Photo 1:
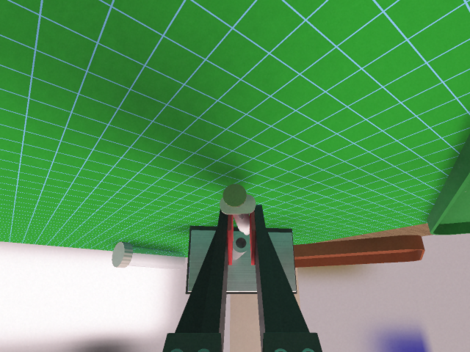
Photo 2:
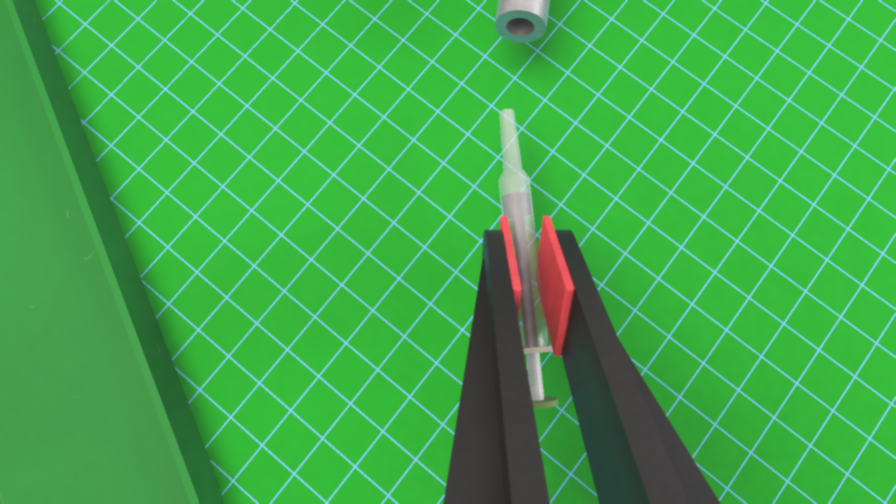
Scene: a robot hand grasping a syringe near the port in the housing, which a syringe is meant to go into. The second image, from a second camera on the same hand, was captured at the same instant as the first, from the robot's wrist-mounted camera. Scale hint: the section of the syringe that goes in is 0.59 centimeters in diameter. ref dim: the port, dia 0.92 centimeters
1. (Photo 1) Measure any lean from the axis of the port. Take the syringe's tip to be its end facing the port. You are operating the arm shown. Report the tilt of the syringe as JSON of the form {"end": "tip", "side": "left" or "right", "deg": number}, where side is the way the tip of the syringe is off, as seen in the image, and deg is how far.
{"end": "tip", "side": "right", "deg": 13.4}
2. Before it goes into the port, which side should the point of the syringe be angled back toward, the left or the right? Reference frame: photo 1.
It should be angled back toward the left.
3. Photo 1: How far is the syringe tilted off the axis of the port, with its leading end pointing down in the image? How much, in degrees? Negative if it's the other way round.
-0.9
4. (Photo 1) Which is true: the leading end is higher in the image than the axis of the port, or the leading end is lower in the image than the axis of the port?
higher
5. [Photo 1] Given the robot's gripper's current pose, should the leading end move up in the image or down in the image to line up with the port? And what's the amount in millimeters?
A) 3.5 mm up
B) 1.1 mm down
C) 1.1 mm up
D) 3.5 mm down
D
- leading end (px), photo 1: (246, 232)
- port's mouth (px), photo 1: (241, 242)
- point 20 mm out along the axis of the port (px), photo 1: (244, 238)
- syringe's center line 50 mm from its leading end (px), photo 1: (241, 216)
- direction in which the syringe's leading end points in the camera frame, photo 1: [0.09, 0.36, 0.93]
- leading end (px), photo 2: (506, 112)
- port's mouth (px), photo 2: (520, 27)
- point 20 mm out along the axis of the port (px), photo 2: (512, 84)
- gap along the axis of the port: 28.0 mm
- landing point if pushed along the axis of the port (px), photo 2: (517, 33)
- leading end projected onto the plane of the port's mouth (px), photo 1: (241, 238)
